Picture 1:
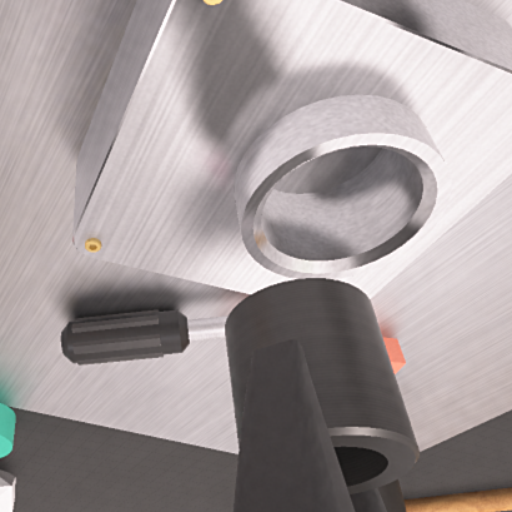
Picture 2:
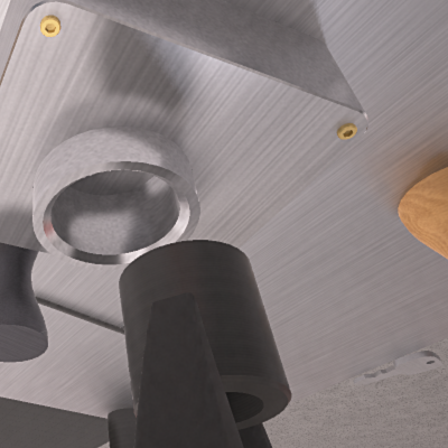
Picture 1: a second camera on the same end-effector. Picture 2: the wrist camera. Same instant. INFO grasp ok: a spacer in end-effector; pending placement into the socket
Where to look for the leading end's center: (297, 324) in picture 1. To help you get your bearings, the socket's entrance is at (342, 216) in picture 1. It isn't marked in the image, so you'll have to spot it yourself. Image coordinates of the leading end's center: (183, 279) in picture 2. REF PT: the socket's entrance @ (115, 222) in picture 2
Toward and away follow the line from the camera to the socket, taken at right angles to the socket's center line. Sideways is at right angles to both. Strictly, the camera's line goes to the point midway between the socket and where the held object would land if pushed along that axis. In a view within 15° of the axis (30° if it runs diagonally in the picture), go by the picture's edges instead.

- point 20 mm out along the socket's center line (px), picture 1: (369, 293)
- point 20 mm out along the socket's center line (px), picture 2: (122, 289)
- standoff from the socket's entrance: 21.9 mm
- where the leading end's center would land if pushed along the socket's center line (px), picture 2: (169, 204)
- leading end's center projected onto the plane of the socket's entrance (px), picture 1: (277, 240)

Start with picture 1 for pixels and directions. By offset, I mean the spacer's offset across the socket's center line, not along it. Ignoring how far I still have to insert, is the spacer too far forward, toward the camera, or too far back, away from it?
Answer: It's too far back.

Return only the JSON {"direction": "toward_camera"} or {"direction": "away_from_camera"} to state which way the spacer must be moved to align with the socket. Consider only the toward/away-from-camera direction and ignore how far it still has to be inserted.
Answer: {"direction": "toward_camera"}

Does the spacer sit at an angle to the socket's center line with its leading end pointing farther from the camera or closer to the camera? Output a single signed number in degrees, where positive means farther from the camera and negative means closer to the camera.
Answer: +1
